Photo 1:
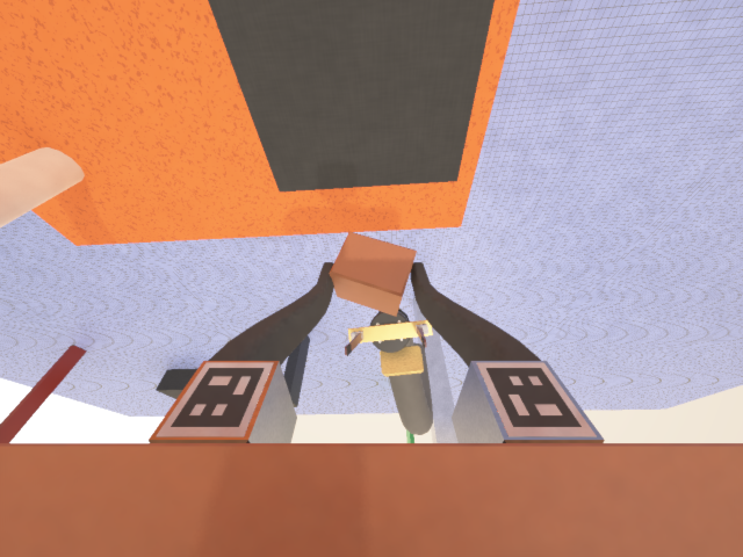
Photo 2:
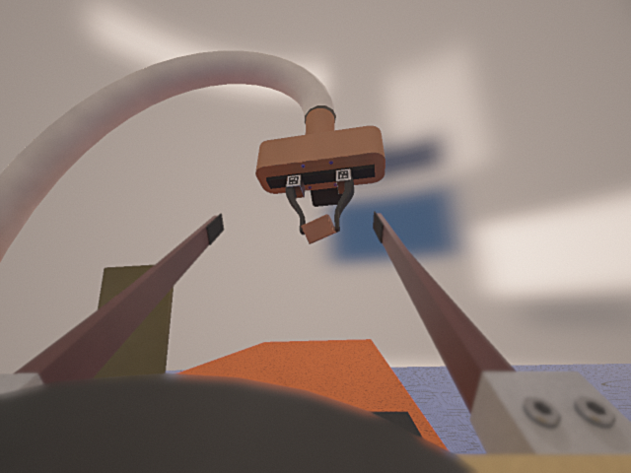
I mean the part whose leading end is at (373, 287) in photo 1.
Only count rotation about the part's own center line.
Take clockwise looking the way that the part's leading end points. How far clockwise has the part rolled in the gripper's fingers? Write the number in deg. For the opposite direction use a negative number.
19
